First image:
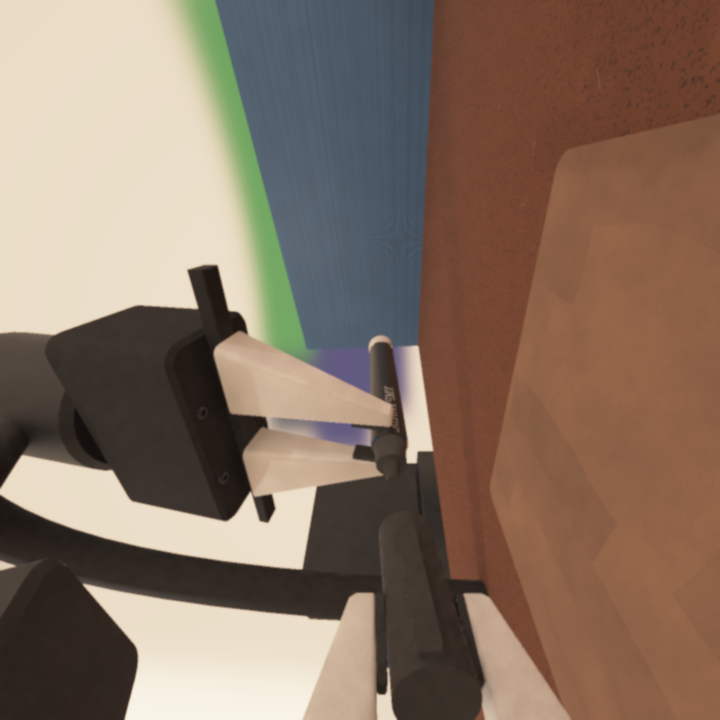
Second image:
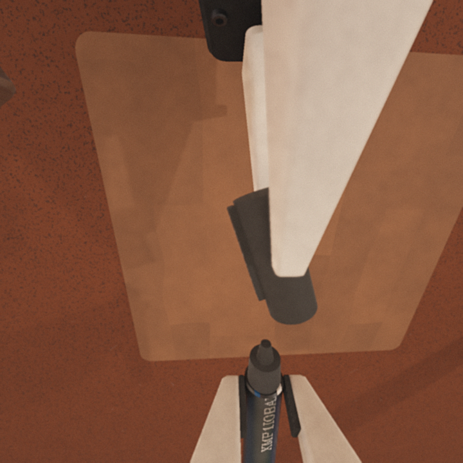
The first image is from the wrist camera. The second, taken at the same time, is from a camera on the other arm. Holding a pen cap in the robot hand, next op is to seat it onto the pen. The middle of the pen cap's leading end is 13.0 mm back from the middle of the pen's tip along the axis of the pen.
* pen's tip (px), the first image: (392, 479)
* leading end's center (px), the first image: (404, 533)
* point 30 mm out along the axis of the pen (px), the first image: (401, 576)
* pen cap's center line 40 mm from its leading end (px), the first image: (434, 691)
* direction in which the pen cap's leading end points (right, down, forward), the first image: [-0.01, -0.18, 0.98]
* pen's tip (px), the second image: (265, 343)
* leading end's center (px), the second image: (292, 306)
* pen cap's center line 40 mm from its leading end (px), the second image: (261, 197)
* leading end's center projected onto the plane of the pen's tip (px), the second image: (289, 336)
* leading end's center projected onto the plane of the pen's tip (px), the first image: (400, 497)
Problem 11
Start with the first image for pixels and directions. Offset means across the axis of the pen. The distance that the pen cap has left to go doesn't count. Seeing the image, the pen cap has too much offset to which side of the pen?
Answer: The right
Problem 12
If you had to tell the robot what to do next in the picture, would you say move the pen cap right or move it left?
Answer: I'd say move it left.
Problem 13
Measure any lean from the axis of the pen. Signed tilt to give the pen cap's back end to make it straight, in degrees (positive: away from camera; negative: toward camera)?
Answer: +18°
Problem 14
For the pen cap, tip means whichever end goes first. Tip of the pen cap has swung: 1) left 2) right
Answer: 1
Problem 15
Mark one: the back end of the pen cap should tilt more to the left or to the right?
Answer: left
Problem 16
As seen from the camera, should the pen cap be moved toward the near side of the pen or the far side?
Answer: near
